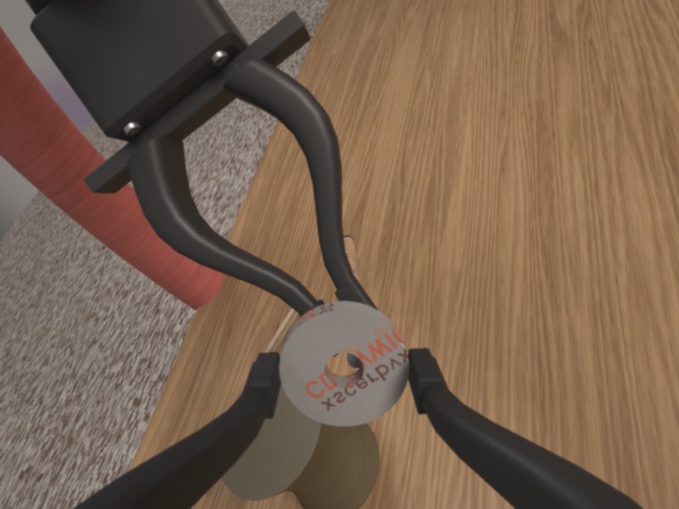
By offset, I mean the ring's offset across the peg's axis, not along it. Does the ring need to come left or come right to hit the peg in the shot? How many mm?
Right, 4 mm

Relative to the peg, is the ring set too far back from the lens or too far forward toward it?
Too far forward toward the lens, 1 mm.
